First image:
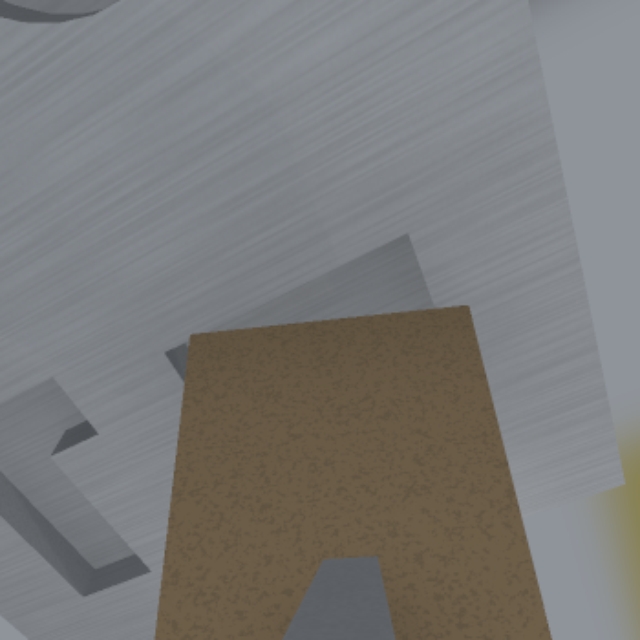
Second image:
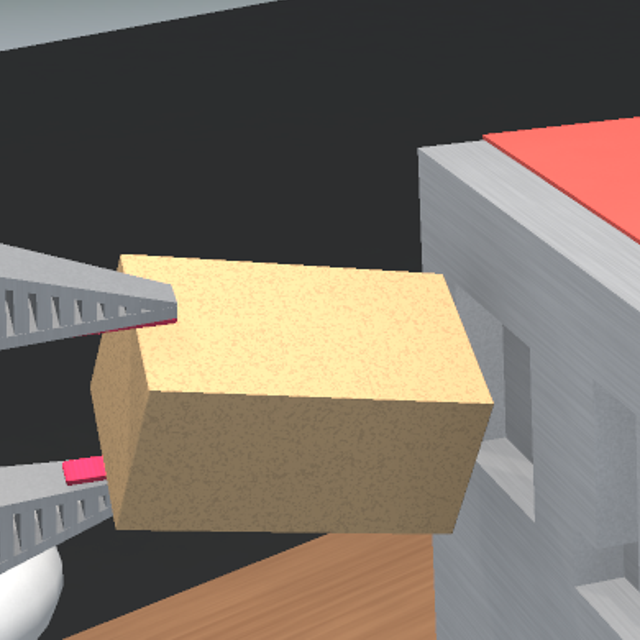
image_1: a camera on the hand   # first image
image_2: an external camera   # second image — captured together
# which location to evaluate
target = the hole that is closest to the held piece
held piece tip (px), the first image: (339, 407)
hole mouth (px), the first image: (327, 391)
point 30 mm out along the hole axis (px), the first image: (317, 472)
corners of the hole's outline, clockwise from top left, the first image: (164, 352), (407, 232), (478, 427), (267, 508)
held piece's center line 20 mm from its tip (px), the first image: (344, 479)
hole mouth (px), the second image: (493, 398)
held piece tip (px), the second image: (447, 401)
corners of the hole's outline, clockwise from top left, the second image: (455, 282), (529, 347), (534, 523), (460, 444)
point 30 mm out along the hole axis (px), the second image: (367, 418)
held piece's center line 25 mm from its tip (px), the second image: (342, 397)
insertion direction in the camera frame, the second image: [0.91, -0.09, 0.40]
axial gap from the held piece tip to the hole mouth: 9.8 mm
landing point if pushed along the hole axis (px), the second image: (488, 395)
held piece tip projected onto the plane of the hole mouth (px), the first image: (341, 383)

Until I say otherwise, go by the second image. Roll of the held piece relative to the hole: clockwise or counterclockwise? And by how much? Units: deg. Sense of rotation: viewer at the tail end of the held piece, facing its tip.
20.1° clockwise

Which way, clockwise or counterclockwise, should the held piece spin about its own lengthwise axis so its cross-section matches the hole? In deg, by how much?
20.1° counterclockwise

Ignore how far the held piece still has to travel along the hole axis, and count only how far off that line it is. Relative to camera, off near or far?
Far

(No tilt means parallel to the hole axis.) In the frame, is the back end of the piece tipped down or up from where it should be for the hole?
up

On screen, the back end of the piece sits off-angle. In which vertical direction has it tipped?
Up

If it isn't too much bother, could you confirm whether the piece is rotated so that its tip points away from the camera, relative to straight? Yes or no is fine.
Yes

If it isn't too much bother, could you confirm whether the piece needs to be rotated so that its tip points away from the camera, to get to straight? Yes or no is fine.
No

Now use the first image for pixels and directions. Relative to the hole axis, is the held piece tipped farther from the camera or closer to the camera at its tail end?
farther

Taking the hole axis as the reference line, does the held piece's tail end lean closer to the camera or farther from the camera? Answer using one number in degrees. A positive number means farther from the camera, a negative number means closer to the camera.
9.4
